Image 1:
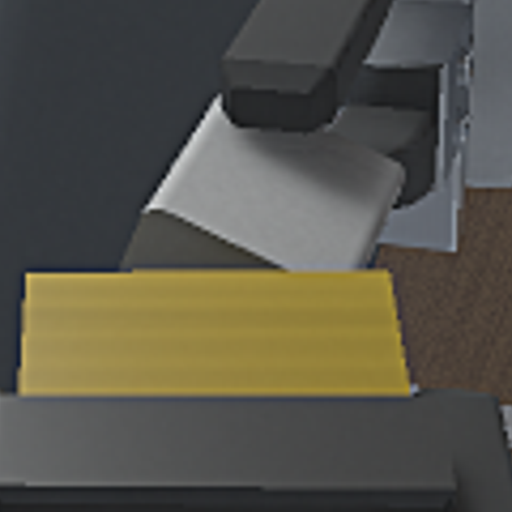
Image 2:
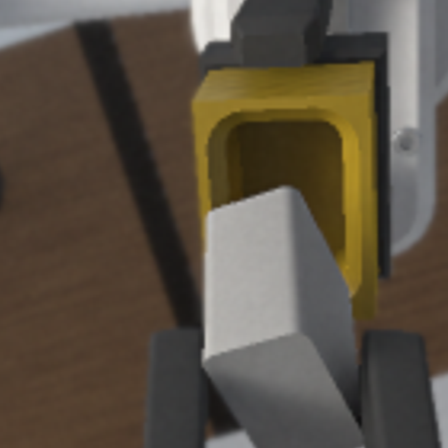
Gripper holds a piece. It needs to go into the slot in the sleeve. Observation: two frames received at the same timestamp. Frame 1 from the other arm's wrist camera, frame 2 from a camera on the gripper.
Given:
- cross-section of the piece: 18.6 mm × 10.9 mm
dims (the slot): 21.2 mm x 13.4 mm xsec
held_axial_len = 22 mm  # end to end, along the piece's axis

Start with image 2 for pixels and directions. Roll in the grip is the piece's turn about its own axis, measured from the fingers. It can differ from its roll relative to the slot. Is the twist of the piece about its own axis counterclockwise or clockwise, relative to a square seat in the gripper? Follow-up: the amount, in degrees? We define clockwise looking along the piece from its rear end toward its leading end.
counterclockwise, 23 deg

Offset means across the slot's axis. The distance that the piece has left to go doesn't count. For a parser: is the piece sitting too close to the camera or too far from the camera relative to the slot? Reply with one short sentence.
It is too far from the camera.

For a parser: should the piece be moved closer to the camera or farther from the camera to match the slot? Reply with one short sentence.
It should be moved closer to the camera.

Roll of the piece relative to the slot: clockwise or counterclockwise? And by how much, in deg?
counterclockwise, 18 deg

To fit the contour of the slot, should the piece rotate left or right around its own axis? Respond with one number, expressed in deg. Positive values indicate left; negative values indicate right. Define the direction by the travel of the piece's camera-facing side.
-18

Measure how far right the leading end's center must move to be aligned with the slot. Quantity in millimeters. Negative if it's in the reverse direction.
-0.7

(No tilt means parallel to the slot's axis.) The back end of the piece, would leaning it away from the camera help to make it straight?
No

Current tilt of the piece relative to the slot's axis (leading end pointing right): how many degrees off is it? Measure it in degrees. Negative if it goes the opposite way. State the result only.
-12

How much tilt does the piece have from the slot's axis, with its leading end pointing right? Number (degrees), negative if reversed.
-12
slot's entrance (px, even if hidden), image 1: [201, 362]
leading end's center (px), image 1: [226, 297]
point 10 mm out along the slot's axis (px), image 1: [197, 280]
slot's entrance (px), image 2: [284, 212]
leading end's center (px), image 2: [279, 257]
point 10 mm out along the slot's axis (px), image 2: [275, 245]
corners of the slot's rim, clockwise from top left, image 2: [221, 127], [340, 123], [346, 294], [233, 294]
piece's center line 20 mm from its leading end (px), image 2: [285, 392]
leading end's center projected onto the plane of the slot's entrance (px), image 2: [286, 230]
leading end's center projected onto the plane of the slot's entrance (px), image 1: [231, 363]

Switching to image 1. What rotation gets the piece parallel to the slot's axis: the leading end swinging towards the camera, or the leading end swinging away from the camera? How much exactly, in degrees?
away, 8 deg

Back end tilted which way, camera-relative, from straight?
Away from the camera.
